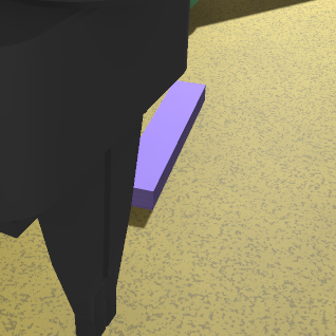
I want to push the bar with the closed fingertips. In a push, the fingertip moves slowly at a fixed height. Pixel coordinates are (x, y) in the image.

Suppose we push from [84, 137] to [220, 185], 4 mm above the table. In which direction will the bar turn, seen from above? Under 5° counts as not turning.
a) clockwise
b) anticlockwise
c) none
b
